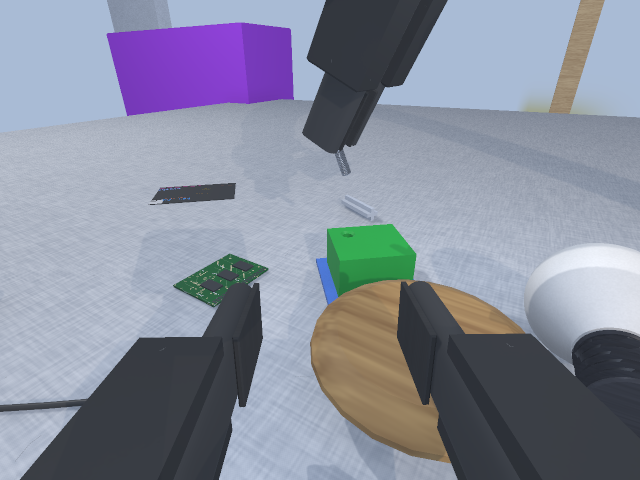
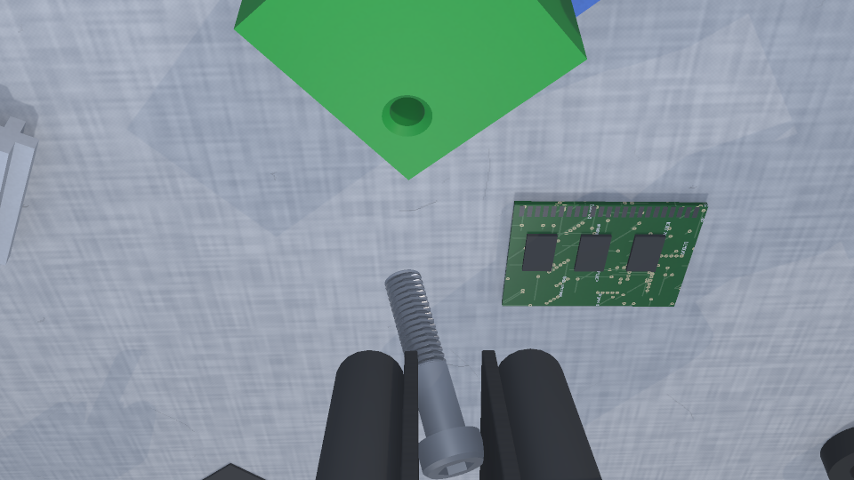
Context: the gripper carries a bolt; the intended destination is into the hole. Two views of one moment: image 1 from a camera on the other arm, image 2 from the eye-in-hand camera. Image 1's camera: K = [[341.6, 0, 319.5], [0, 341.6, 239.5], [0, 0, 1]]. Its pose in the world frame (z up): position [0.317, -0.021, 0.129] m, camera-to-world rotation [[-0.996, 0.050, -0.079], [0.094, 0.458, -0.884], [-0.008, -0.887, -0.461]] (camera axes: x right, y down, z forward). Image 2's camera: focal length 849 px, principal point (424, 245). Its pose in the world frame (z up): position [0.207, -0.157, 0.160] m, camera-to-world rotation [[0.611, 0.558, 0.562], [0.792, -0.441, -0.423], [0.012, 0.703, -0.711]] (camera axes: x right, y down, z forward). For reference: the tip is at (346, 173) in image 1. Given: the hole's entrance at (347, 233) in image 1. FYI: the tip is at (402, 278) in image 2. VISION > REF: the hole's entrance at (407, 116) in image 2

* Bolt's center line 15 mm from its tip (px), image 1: (338, 150)
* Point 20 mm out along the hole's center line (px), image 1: (348, 205)
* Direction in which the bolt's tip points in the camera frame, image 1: [0.35, 0.80, 0.49]
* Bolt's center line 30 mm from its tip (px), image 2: (454, 463)
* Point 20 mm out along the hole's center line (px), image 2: (406, 186)
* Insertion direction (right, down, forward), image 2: [-0.01, -0.70, 0.71]
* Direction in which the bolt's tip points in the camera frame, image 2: [-0.25, -0.84, 0.49]
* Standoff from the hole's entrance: 39.1 mm
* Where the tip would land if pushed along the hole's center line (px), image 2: (403, 127)
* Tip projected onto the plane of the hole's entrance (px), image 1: (344, 232)
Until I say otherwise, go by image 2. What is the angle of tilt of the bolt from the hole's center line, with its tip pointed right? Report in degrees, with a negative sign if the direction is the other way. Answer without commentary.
-14
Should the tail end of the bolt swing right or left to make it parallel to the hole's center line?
Left
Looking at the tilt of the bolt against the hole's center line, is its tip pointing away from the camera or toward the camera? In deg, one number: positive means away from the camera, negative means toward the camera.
-15
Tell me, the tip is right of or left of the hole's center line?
Left
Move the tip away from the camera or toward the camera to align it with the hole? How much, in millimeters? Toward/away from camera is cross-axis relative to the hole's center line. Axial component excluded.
Toward, 2.6 mm
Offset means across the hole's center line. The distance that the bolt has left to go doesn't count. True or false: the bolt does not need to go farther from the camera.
True
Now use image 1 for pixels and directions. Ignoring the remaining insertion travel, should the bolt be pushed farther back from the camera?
No.
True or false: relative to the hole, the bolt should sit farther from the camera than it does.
False
